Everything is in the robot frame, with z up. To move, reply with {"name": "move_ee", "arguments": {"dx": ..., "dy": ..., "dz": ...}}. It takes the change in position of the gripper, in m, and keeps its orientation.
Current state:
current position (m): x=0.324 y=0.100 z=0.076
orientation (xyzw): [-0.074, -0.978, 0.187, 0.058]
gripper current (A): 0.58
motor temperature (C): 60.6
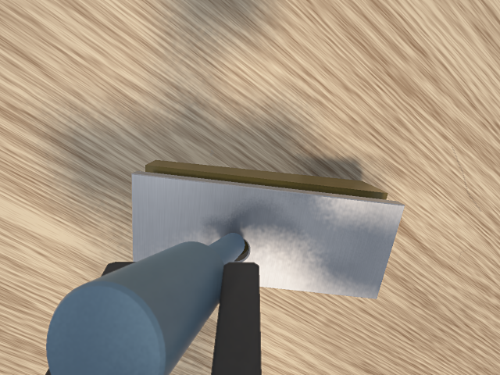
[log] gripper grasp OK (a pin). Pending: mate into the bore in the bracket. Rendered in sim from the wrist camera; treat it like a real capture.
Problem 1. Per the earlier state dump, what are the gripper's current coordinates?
x=0.324 y=0.100 z=0.076
